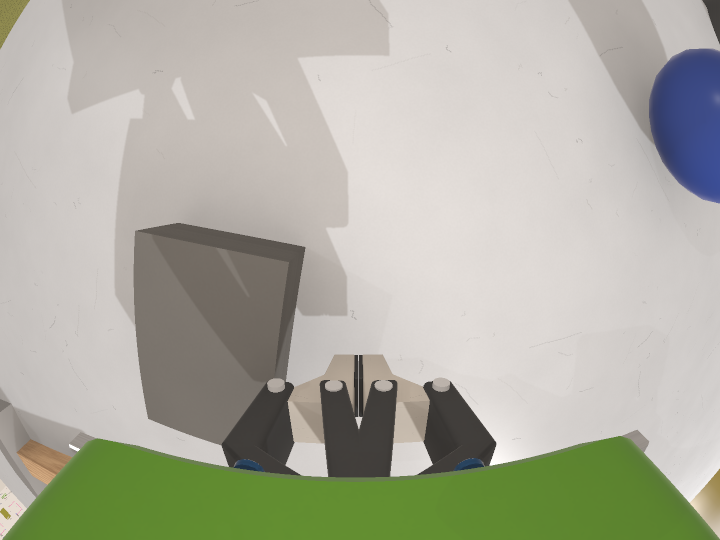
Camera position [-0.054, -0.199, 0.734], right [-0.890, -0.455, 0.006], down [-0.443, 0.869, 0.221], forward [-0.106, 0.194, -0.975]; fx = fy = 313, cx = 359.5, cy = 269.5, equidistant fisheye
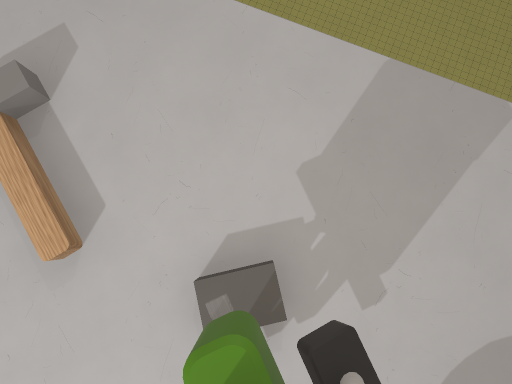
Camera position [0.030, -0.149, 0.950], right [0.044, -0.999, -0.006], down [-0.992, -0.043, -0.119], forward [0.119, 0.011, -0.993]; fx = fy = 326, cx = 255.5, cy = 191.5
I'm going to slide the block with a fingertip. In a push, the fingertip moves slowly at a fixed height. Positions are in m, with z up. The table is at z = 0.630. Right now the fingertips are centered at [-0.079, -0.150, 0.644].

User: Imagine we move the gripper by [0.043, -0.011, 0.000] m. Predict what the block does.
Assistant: It slides, and turns counterclockwise by about 30° (seen from above).

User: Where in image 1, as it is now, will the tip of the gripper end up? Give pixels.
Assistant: [252, 289]
